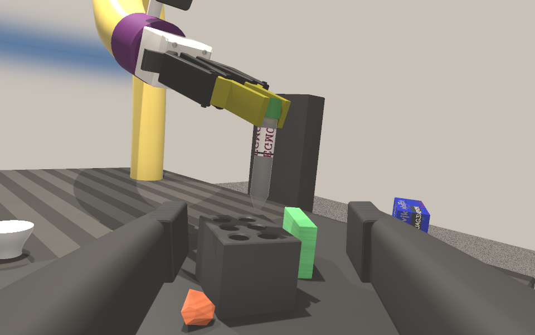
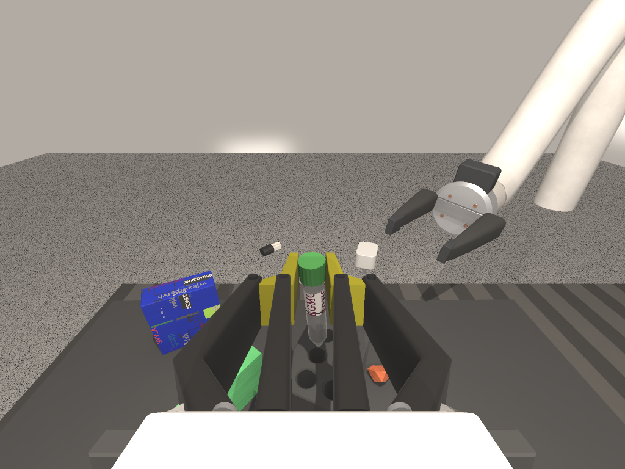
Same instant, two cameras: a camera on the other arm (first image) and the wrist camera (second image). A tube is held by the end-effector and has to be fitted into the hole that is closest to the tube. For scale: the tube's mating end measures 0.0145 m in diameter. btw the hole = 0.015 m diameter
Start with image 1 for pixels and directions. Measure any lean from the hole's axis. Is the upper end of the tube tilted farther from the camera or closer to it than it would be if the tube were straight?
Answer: farther

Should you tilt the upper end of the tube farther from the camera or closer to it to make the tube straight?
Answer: closer

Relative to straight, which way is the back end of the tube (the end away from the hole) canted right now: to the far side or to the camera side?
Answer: Far side
